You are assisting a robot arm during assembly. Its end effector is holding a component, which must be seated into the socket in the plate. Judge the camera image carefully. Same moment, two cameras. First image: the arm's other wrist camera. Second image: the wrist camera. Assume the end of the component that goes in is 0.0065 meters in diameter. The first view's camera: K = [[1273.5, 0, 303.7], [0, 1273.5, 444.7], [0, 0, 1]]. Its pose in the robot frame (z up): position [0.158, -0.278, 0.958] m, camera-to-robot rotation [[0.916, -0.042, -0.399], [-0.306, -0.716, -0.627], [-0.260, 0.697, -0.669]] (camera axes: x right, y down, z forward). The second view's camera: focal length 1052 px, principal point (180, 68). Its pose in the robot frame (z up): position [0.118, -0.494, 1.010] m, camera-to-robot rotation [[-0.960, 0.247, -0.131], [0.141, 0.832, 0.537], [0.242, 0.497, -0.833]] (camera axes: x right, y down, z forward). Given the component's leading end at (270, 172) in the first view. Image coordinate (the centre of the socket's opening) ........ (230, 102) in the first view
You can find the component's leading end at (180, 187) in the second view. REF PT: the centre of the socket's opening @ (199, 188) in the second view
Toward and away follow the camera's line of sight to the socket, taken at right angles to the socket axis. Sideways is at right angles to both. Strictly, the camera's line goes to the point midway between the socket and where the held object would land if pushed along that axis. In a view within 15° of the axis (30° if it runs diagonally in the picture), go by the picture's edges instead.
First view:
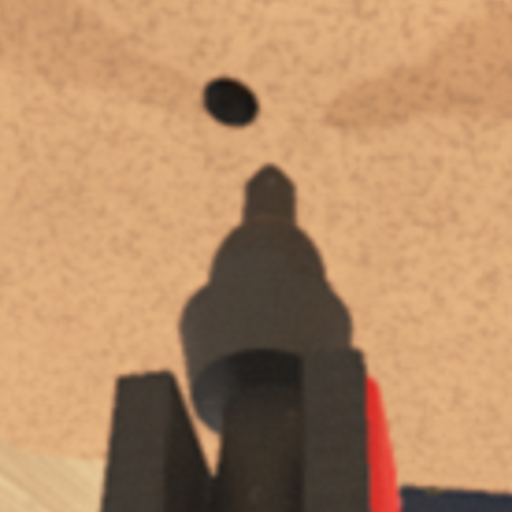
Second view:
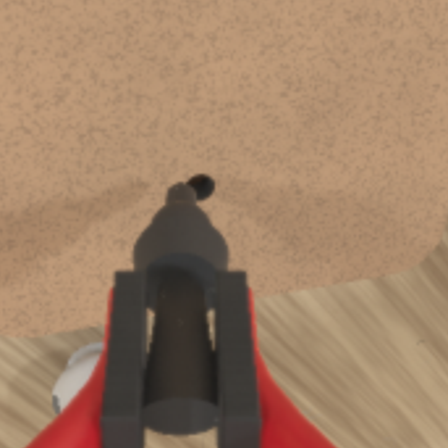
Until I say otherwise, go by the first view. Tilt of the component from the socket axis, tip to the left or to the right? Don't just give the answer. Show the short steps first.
Tip at (270, 172)
30 mm back along its center line: (265, 354)
If it were straight, that would be at (195, 346)
The difference has a component of 66.4 px to the right
At about 9.47 px/mm, that's 66.4 / 9.47 = 7.0 mm
Its back end leans asin(7.0 / 30) = 13° that way, so its tip points to the left
Final answer: Left
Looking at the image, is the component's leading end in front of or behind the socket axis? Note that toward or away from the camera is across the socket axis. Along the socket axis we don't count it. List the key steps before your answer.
The first view: tip at (270, 172), socket at (230, 102)
The second view: tip at (180, 187), socket at (199, 188)
Let g be the gap along the axis, d the offset away from the first view's camera, and s the offset to the right in the first view
s ≈ 7.9 mm
In the first view it looks 5.0 mm out along the axis: 0.63 g + 0.78 d - 0.03 s = 5.0
In the second view it looks -1.8 mm out along the axis: 0.59 g - 0.48 d - 0.65 s = -1.8
Solving: g = 6.7 mm, d = 1.3 mm
Final answer: Behind
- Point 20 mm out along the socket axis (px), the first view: (180, 205)
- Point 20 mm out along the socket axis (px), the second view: (223, 239)
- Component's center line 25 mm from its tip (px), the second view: (180, 252)
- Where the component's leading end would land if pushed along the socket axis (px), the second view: (173, 171)
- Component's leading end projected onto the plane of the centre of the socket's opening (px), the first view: (284, 139)
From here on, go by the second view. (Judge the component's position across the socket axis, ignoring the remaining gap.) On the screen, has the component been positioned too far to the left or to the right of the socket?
It has been positioned too far to the left.
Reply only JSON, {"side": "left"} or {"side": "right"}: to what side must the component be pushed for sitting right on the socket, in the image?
{"side": "right"}
